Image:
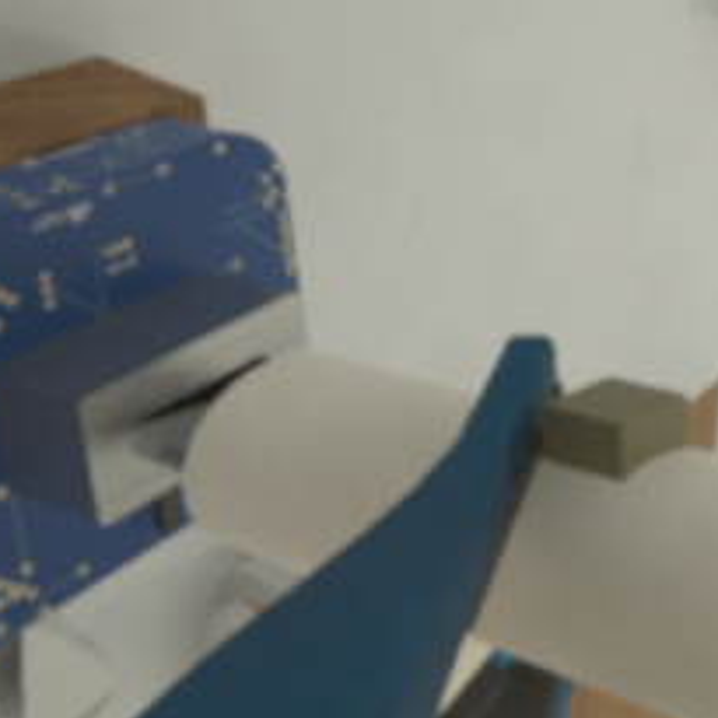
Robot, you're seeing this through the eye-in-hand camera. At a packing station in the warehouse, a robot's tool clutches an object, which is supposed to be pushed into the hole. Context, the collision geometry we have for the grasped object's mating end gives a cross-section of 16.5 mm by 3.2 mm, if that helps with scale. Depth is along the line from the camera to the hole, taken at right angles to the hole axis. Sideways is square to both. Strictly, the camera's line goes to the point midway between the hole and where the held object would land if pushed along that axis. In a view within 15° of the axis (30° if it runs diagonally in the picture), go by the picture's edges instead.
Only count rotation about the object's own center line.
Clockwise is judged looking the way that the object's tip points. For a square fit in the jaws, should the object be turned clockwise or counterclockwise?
Counterclockwise
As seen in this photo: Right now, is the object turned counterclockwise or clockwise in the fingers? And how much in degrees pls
8° clockwise
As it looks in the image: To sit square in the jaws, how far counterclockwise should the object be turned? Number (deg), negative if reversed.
8
